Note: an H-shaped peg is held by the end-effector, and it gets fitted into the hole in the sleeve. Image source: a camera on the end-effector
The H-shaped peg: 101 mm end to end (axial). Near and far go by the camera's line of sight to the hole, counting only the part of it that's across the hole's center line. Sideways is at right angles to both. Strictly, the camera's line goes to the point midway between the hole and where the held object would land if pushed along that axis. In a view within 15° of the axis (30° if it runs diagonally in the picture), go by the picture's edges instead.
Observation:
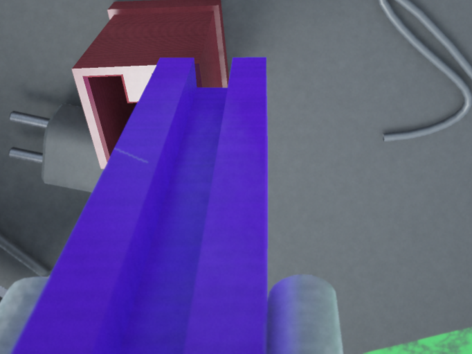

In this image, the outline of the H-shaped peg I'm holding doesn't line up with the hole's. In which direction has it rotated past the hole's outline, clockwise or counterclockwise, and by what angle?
Clockwise, 2.1°.
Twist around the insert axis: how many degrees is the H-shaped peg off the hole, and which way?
2.1°, clockwise
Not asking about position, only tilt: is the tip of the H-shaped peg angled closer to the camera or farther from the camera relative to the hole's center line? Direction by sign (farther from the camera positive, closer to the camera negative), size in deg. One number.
2.2
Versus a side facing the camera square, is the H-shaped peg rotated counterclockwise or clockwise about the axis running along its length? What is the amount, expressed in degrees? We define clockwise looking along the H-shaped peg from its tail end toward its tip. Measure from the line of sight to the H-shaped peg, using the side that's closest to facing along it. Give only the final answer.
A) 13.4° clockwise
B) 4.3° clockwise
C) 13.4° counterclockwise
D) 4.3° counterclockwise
C
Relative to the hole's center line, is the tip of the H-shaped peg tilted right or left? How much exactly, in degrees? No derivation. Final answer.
0.8° right
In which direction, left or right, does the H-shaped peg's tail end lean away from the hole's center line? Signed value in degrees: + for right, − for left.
-0.8
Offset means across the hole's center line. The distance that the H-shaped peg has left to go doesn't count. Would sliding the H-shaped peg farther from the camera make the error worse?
No
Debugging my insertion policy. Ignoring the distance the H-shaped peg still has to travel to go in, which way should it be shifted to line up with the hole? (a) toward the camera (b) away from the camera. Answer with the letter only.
b
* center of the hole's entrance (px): [147, 119]
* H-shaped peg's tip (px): [217, 102]
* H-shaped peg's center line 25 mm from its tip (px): [207, 149]
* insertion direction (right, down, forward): [-0.05, -0.51, 0.86]
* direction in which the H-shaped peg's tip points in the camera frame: [-0.05, -0.48, 0.88]
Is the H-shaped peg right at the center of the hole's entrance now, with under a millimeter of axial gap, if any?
no
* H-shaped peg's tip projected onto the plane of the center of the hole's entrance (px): [218, 94]
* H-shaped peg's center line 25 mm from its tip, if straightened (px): [208, 152]
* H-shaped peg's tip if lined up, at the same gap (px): [143, 127]
